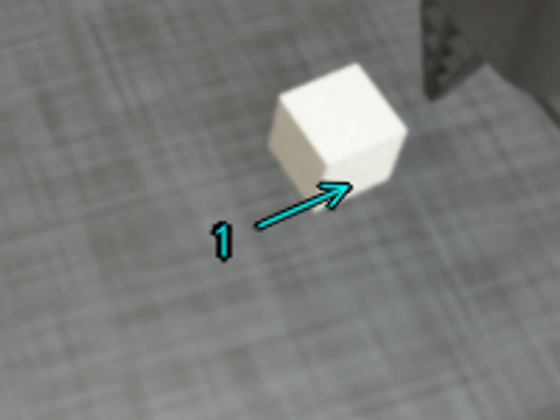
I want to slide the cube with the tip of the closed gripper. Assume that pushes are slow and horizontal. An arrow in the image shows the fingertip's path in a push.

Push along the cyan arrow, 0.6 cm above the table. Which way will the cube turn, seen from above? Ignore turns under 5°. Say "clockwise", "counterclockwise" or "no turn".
counterclockwise
